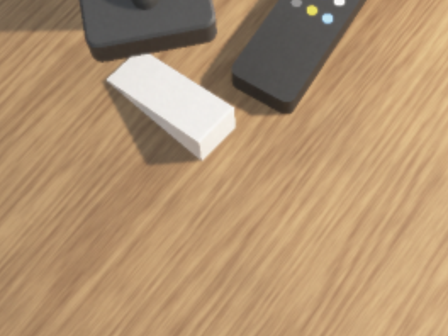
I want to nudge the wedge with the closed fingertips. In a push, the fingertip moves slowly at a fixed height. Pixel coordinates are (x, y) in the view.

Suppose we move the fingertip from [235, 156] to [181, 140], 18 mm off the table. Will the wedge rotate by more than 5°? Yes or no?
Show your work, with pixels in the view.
In the view, it goes mostly left.
The center of mass is at [182, 108]. Projected to the push's height, it's at [181, 102].
The push's line passes below the center of mass.
Pushing left, below the center of mass, turns it clockwise.
Answer: Yes
